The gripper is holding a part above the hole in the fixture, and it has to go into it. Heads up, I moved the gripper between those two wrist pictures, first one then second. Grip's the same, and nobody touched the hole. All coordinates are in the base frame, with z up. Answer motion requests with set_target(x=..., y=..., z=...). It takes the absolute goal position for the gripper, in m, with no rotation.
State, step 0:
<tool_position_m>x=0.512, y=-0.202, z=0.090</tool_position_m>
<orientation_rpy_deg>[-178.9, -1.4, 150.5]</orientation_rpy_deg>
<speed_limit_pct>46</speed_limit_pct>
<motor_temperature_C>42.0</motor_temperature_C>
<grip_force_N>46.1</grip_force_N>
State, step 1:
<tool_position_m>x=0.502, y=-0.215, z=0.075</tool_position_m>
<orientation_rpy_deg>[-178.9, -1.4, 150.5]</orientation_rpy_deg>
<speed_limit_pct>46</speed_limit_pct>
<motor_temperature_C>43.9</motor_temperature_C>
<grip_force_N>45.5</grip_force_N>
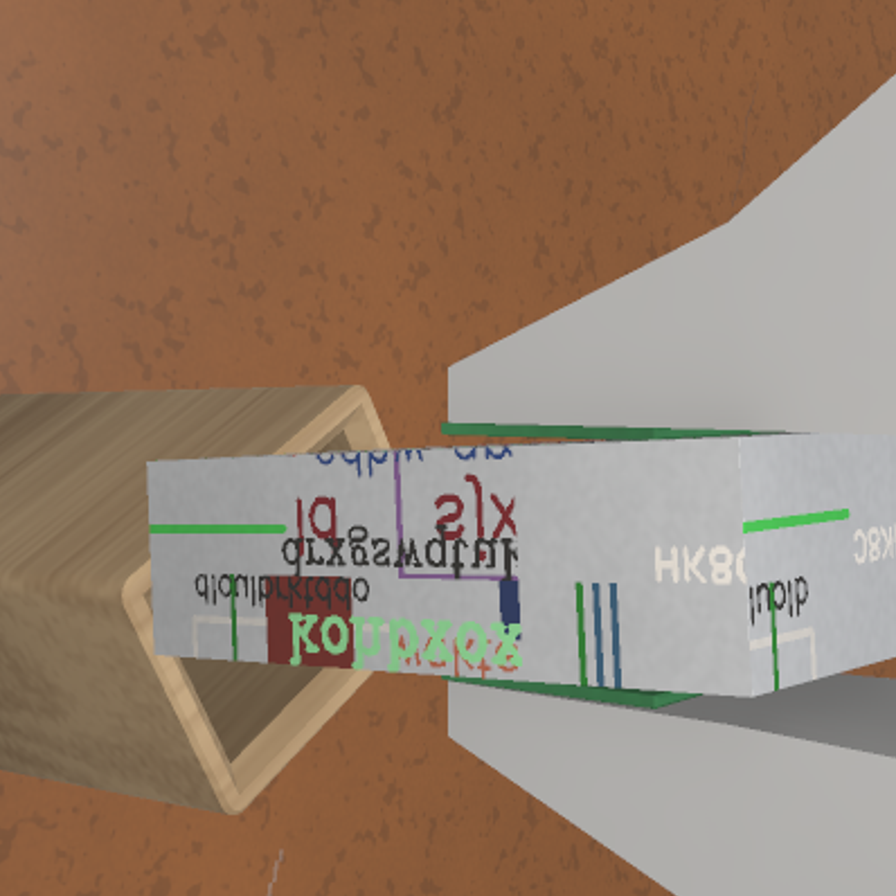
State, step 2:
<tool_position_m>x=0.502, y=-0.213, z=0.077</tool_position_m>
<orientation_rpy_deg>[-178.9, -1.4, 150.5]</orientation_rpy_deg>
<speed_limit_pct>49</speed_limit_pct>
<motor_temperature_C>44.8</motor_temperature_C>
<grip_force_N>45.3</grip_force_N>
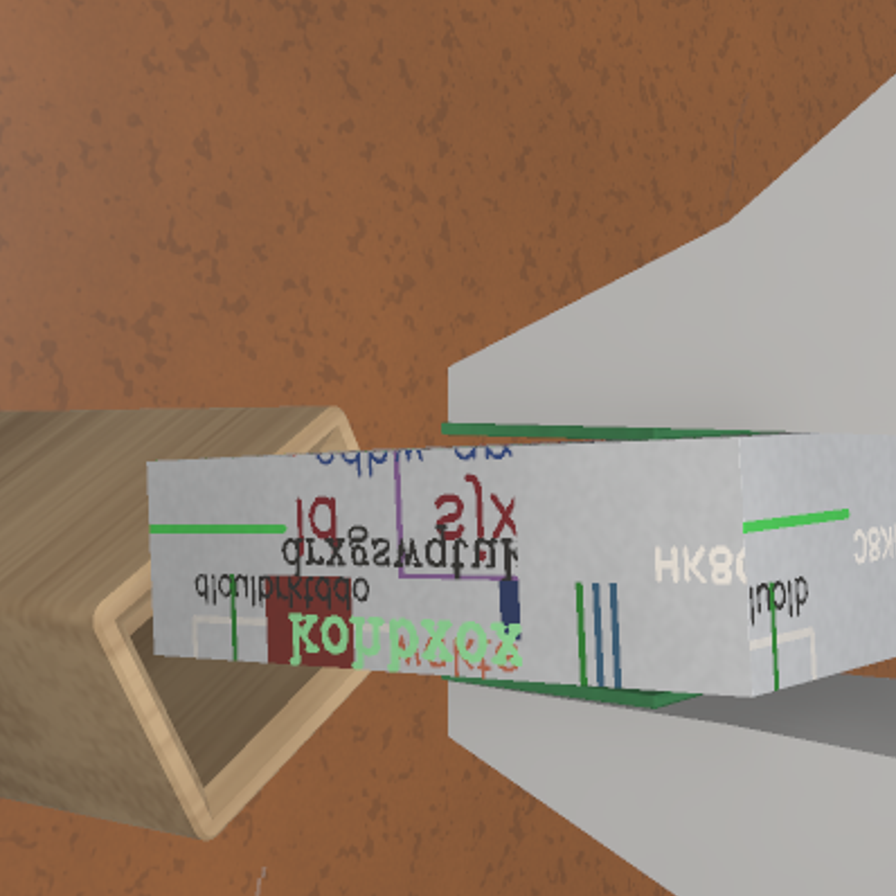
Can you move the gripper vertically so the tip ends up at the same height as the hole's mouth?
set_target(x=0.502, y=-0.213, z=0.075)
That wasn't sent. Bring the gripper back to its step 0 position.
set_target(x=0.512, y=-0.202, z=0.090)
